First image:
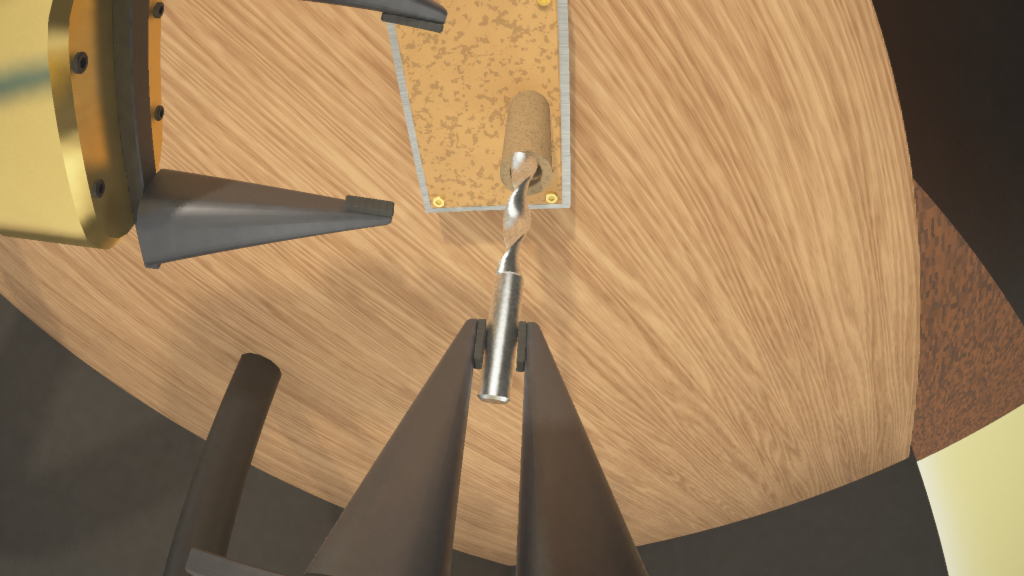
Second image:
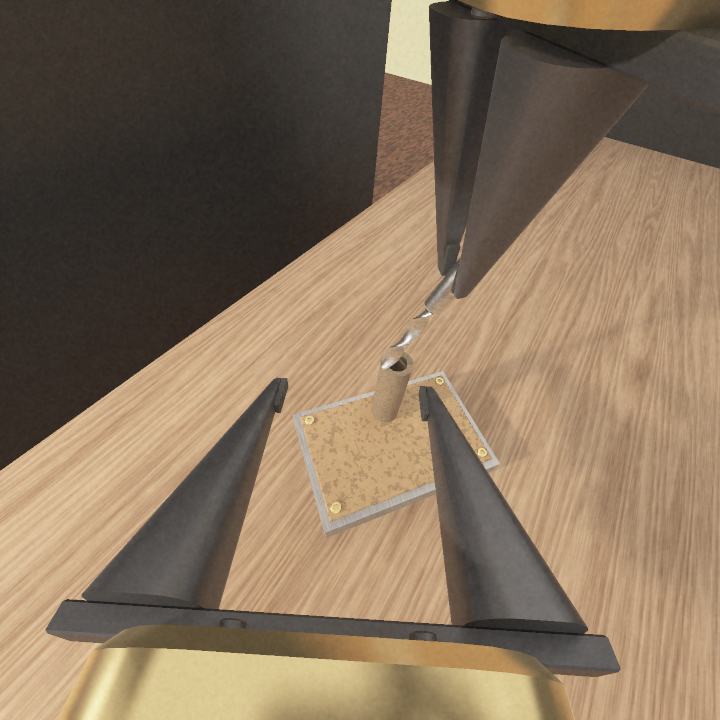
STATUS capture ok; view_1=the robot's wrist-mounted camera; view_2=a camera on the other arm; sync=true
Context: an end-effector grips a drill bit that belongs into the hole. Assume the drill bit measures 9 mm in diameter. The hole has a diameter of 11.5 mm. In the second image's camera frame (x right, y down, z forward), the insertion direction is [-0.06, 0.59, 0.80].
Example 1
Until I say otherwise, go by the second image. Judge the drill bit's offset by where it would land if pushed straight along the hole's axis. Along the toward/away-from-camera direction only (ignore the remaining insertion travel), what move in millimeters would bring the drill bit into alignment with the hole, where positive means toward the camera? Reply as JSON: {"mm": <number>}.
{"mm": -4}

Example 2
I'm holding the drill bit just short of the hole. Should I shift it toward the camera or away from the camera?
I should shift it away from the camera.

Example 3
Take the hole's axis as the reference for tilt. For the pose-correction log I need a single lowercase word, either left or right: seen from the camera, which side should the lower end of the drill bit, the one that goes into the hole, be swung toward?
right

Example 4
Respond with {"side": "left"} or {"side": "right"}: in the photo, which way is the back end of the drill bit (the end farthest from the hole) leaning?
{"side": "right"}

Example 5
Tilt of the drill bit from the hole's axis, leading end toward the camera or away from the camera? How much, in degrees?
Toward, 7°

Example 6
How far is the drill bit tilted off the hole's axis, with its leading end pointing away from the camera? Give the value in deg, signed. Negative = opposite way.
-7

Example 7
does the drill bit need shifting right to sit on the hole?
yes

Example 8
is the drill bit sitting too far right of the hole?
no
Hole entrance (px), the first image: (526, 173)
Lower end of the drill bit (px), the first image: (525, 157)
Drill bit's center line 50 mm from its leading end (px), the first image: (507, 290)
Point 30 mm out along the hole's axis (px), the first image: (523, 225)
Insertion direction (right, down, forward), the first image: [0.05, -0.71, 0.70]
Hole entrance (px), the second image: (397, 362)
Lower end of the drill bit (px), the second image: (384, 363)
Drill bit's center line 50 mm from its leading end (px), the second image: (437, 301)
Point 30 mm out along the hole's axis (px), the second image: (406, 327)
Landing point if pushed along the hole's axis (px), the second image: (384, 365)
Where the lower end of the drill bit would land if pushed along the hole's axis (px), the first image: (525, 154)
